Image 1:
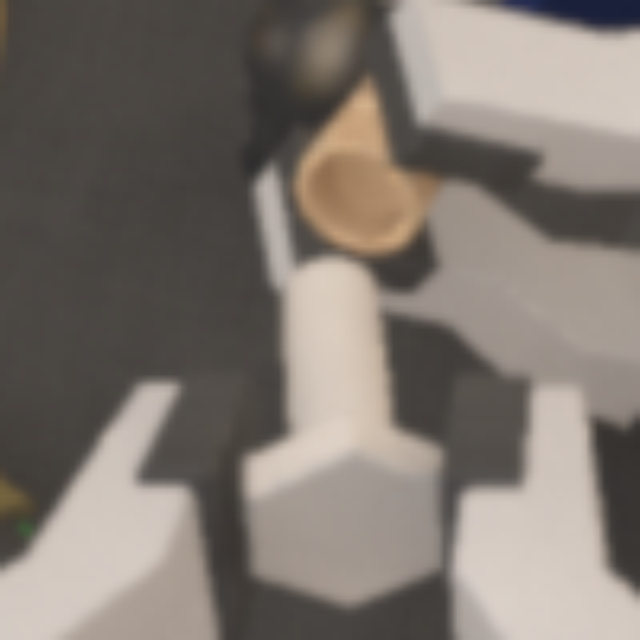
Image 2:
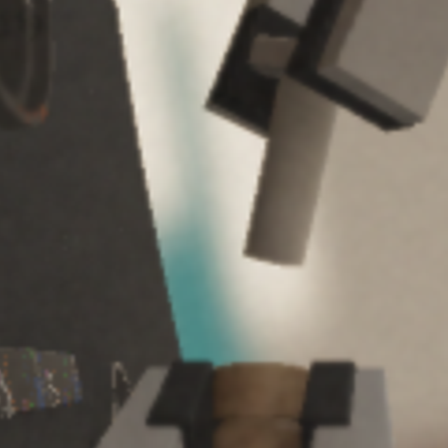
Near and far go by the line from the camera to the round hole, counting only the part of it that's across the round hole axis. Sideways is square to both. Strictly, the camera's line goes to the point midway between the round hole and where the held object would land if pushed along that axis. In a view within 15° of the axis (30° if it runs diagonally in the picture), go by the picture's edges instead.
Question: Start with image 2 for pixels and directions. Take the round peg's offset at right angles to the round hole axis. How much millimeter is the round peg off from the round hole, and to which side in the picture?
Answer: 1.1 mm to the right

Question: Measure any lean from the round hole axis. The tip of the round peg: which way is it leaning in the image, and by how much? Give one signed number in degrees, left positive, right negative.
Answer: 9°

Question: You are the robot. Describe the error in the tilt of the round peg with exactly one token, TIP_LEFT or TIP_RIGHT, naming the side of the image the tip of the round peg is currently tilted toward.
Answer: TIP_LEFT

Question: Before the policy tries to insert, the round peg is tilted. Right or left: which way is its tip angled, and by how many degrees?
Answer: Left, 9 degrees

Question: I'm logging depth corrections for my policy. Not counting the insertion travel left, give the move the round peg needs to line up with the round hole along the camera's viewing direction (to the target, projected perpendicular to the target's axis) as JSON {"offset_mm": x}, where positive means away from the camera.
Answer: {"offset_mm": 3.7}

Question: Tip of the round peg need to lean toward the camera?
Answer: Yes
